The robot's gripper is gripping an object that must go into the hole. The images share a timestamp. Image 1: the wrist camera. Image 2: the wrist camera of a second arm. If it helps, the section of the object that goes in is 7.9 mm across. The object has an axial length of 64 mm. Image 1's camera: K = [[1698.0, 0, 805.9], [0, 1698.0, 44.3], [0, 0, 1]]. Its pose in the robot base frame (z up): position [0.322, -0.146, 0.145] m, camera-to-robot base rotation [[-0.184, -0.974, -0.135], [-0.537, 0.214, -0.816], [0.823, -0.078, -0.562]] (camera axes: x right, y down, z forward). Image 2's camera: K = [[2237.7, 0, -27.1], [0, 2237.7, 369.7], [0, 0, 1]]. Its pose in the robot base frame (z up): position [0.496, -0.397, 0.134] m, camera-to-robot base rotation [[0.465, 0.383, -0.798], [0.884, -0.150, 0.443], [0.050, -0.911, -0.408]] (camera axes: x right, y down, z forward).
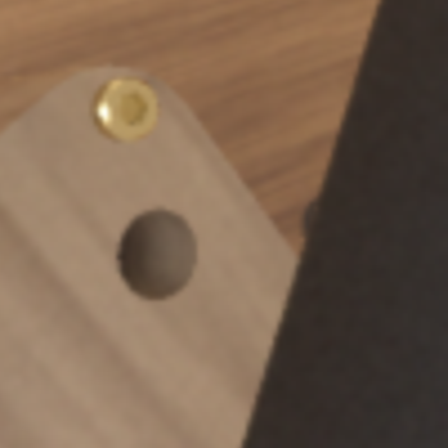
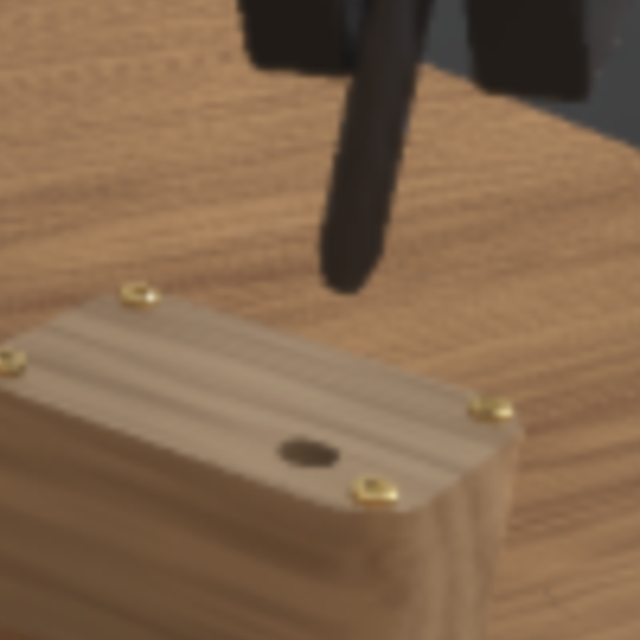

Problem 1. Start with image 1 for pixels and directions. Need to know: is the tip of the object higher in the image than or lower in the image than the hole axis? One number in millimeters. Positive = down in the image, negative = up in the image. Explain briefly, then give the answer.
Tip at (325, 225), hole at (158, 254)
Gap along the axis ≈ 23.8 mm
Pushed straight in, it lands at (149, 230)
Its miss has a component of 24.5 px up in the image
Scale that way ≈ 11.23 px/mm
Offset = 24.5 / 11.23 = 2.2 mm
Answer: -2.2
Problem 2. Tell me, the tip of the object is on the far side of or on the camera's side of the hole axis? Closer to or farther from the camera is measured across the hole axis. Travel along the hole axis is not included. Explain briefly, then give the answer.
Image 1: tip at (325, 225), hole at (158, 254)
Image 2: tip at (342, 286), hole at (307, 453)
Let g be the gap along the axis, d the offset away from image 1's camera, and s the offset downward in image 1
s ≈ -2.2 mm
In image 1 it looks 12.7 mm out along the axis: 0.57 g + 0.82 d + 0.01 s = 12.7
In image 2 it looks 20.8 mm out along the axis: 0.9 g - 0.16 d + 0.4 s = 20.8
Solving: g = 23.9 mm, d = -1.1 mm
Answer: Camera's side
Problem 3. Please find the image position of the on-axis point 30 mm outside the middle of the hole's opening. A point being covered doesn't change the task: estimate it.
(387, 251)
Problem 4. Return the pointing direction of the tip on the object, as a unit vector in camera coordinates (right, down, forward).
[-0.80, 0.13, 0.59]
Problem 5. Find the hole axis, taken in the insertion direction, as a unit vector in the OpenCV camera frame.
[-0.82, 0.08, 0.56]
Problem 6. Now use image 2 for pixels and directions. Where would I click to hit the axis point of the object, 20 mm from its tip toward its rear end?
(372, 132)
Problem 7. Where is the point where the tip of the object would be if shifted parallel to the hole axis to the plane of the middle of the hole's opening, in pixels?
(320, 460)
